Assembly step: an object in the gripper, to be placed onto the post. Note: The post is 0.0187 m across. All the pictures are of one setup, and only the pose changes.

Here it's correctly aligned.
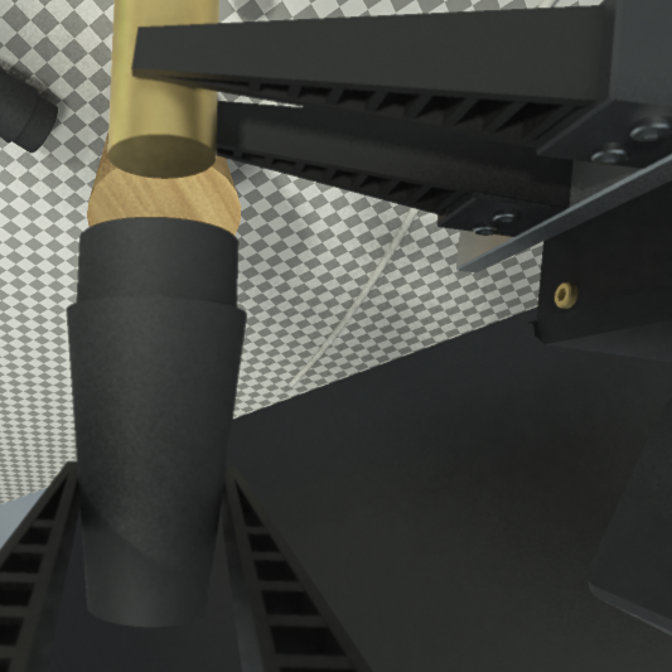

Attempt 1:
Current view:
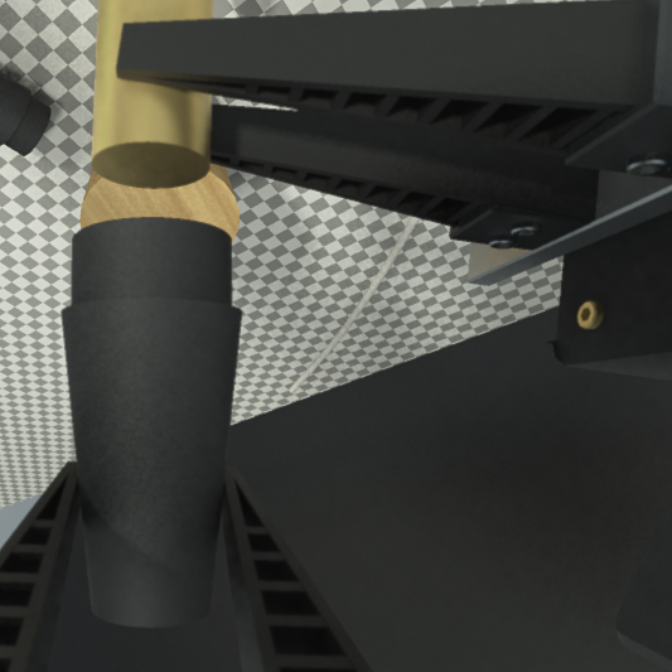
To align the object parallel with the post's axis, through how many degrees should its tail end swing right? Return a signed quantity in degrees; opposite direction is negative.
-2
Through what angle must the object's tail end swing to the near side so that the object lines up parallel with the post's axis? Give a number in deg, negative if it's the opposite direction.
1
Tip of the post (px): (150, 167)
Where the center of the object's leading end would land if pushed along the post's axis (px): (153, 187)

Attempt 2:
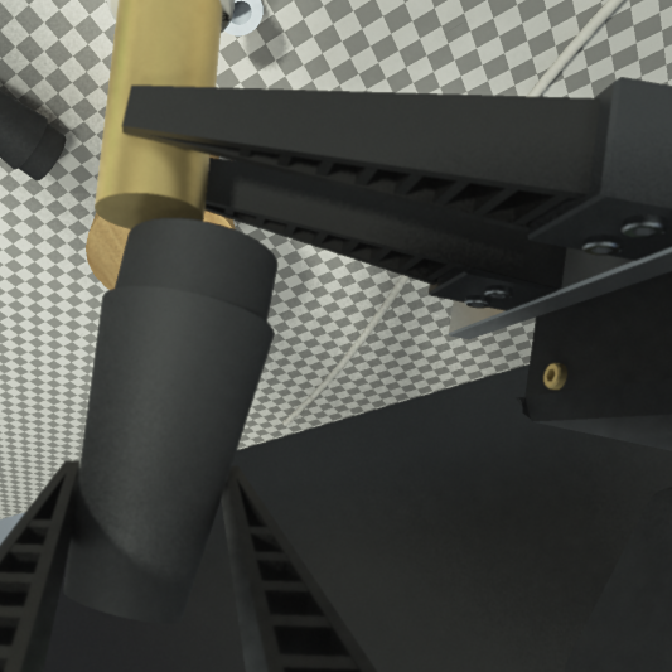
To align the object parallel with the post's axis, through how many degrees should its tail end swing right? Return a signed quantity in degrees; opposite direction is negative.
7
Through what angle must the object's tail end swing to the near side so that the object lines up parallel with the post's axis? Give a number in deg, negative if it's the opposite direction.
-4
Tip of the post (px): (149, 214)
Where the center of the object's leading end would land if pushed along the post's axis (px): (204, 230)
